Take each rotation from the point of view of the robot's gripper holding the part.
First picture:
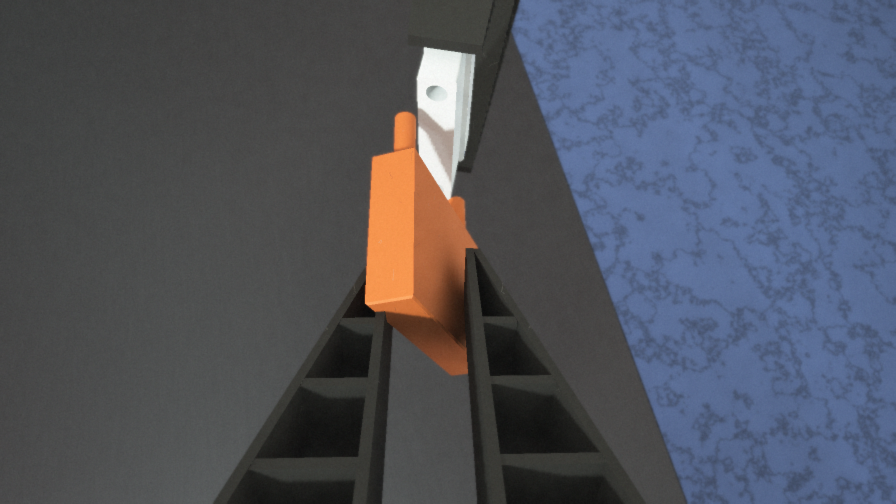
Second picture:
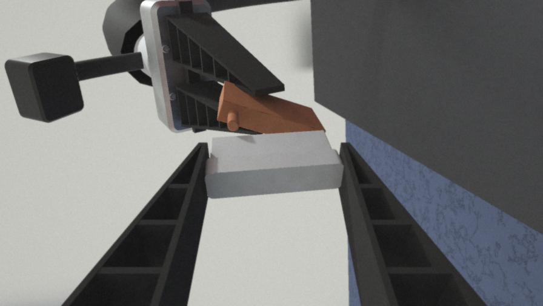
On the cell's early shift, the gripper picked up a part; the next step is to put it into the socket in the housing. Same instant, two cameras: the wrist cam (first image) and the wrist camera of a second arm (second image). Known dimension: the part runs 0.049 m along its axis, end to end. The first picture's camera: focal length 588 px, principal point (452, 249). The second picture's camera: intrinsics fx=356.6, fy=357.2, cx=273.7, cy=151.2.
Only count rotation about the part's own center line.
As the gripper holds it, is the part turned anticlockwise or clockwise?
Anticlockwise
